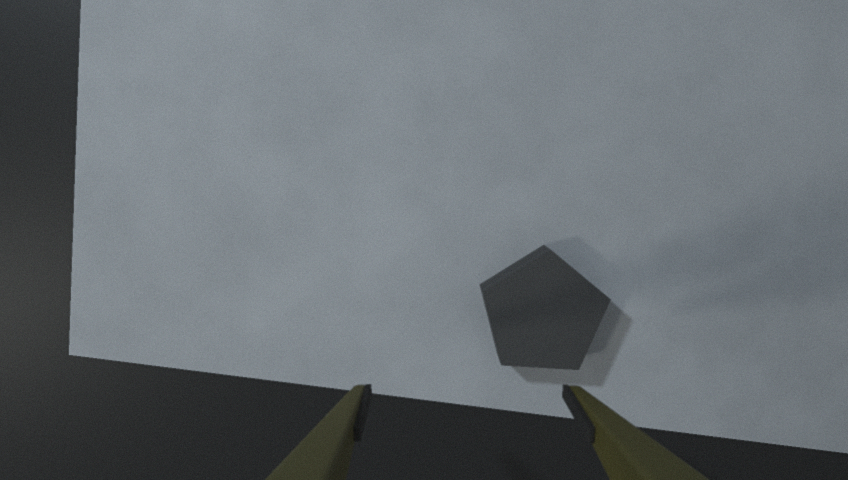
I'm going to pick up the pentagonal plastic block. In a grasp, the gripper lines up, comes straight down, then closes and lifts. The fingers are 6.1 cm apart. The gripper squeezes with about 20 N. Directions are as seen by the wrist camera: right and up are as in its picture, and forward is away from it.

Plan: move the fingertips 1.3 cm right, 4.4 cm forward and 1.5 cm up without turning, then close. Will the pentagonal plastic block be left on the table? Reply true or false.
true

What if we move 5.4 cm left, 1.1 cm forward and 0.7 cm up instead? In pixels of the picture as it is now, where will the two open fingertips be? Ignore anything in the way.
(218, 360) and (395, 360)

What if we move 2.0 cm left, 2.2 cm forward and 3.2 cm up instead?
(323, 285) and (491, 285)
